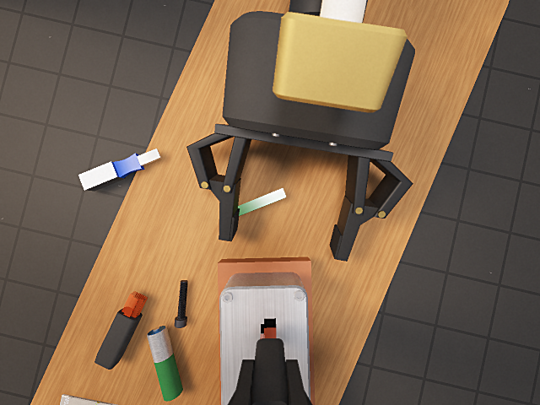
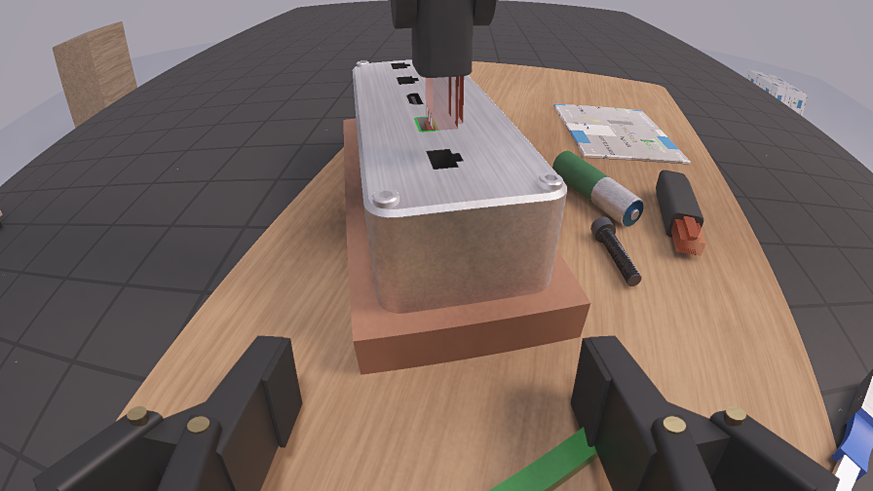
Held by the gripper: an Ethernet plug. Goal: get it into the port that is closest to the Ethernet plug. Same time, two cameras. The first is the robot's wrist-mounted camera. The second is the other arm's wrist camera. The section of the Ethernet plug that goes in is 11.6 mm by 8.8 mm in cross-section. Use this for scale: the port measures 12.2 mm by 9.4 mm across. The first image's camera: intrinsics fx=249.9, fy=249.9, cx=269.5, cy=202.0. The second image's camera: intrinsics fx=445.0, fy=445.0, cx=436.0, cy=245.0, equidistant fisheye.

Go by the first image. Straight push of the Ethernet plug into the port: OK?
Yes. It's lined up and straight, so push it straight in.
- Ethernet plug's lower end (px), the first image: [270, 338]
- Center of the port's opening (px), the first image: [270, 328]
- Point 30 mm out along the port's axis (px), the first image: [270, 358]
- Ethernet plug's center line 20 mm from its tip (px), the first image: [270, 359]
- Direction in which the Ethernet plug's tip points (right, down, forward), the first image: [0.01, 0.03, 1.00]
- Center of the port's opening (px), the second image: [441, 158]
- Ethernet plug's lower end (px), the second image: [441, 122]
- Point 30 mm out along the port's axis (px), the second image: [441, 55]
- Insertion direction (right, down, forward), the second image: [0.01, 0.79, 0.61]
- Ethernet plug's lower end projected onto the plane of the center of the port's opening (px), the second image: [441, 158]
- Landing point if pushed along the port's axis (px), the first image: [270, 328]
